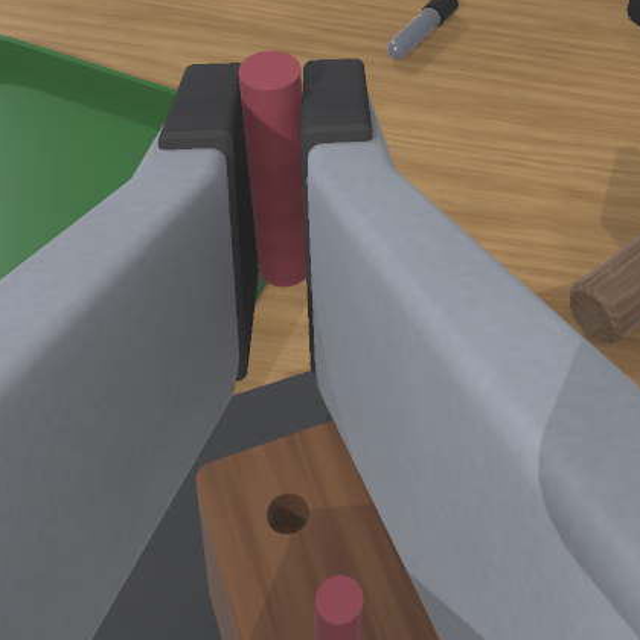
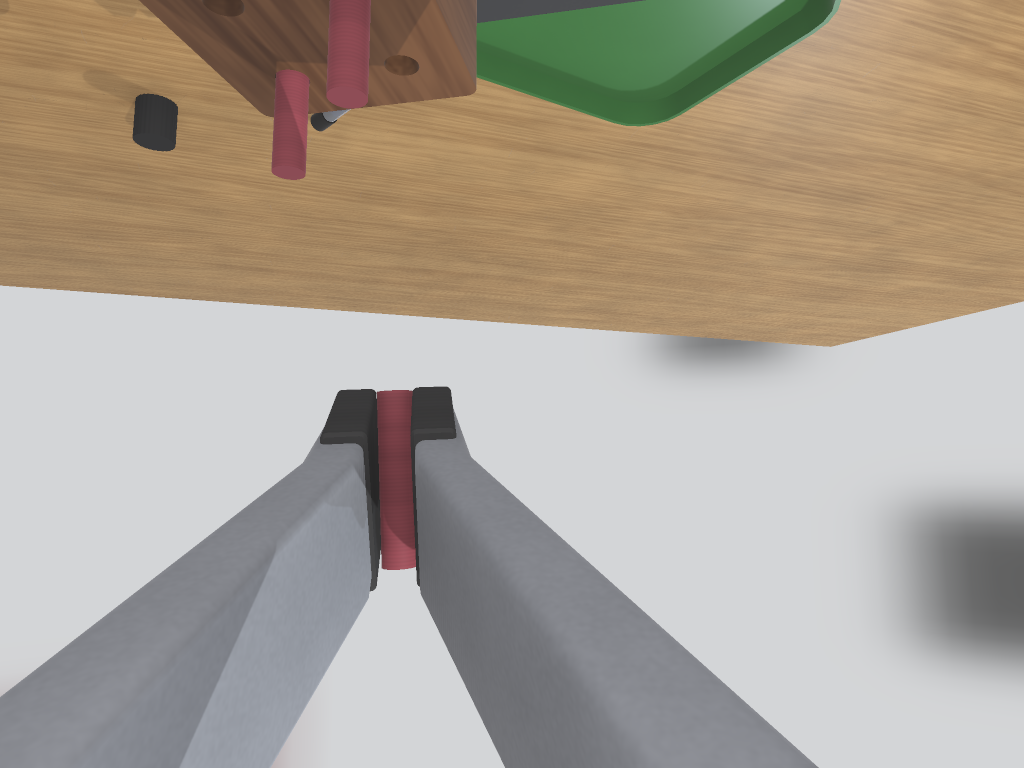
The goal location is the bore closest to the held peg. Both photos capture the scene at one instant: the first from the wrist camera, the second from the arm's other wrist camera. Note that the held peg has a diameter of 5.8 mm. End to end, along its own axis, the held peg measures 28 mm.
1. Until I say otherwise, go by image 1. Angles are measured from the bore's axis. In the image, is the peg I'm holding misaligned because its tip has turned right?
Yes

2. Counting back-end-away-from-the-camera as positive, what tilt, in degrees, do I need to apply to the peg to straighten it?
-3 degrees

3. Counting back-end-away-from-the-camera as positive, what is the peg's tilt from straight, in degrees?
3 degrees
